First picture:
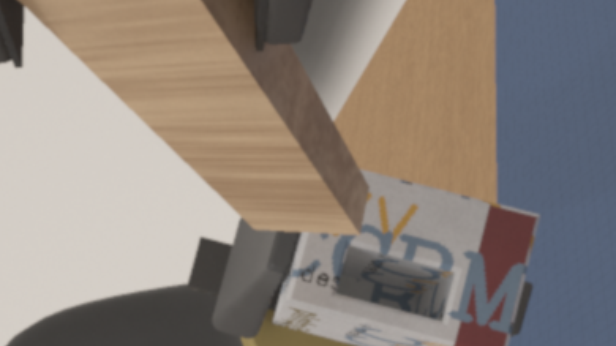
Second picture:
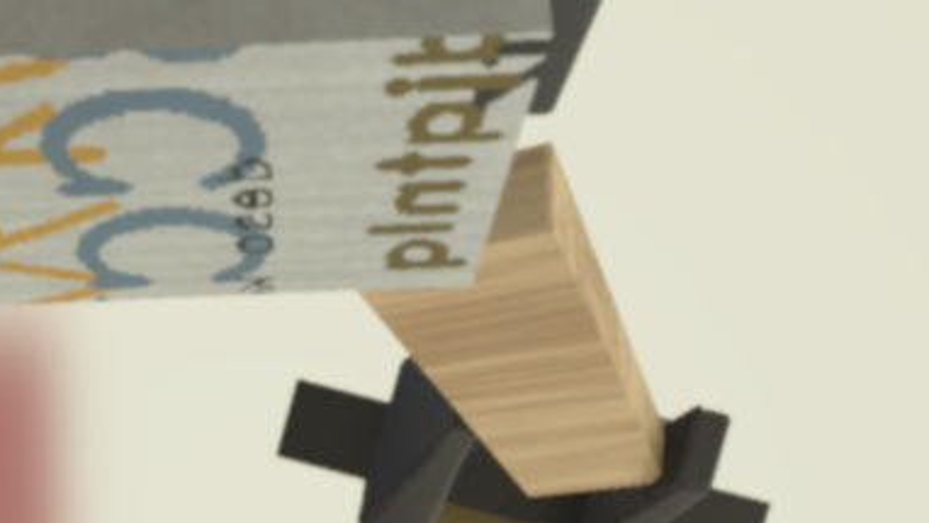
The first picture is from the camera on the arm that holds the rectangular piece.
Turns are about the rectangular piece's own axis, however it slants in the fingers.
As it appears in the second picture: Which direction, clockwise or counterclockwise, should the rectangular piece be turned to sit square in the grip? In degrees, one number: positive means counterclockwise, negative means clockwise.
-16

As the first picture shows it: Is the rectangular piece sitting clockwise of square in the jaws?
Yes

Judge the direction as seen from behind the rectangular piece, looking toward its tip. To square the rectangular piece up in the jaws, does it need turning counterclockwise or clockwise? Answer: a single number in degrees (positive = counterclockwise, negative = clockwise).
16
